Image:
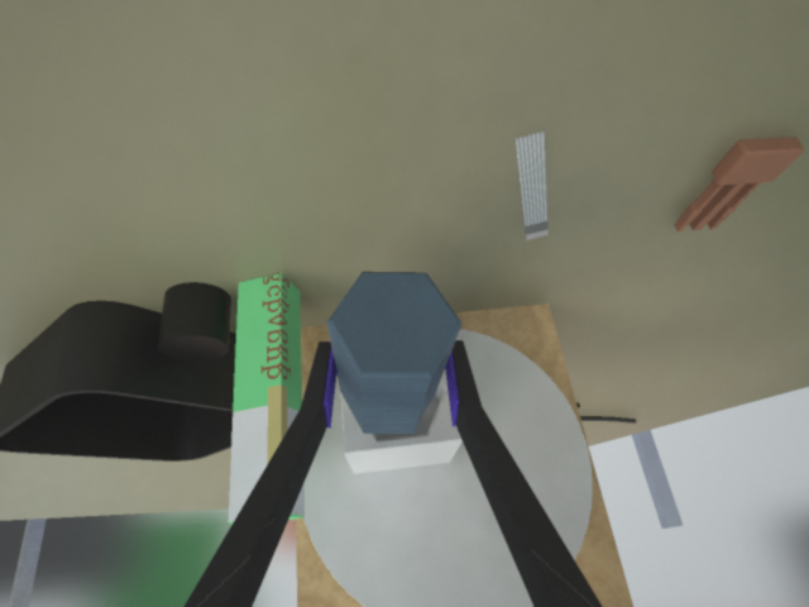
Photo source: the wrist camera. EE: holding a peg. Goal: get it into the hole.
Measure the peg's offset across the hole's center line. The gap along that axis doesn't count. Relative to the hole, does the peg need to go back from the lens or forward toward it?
Back from the lens, 1.4 mm.
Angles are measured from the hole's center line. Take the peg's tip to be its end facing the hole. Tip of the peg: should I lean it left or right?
Right.
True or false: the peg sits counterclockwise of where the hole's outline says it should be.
False.
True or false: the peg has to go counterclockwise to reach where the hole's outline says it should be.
True.
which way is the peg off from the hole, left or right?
left
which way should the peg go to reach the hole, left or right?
right
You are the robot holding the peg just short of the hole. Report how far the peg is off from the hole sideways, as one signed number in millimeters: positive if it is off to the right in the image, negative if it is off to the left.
-3.7 mm
